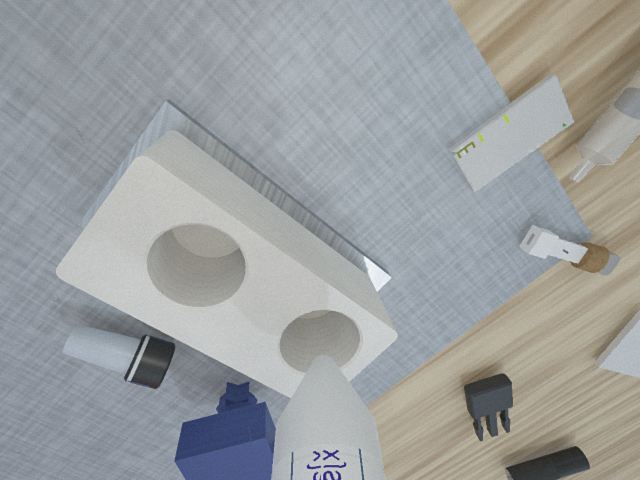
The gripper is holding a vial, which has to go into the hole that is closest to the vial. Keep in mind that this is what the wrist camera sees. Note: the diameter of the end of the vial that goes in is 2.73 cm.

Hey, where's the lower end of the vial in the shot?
(323, 362)
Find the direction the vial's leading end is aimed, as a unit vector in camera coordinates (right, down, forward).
[-0.02, -0.47, 0.88]
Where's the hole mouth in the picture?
(320, 345)
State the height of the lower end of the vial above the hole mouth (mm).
8.7
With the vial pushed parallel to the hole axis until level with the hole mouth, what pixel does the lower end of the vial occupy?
(319, 344)
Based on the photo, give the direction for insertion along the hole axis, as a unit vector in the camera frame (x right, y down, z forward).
[-0.14, -0.44, 0.89]
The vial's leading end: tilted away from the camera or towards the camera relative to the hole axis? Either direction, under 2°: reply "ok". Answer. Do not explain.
ok
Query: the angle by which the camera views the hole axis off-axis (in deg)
42
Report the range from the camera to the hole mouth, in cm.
13.7 cm
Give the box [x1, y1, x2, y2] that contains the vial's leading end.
[313, 354, 333, 369]
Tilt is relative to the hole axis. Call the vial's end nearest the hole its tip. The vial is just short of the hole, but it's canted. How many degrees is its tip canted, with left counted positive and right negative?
-7°
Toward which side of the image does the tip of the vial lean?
Right
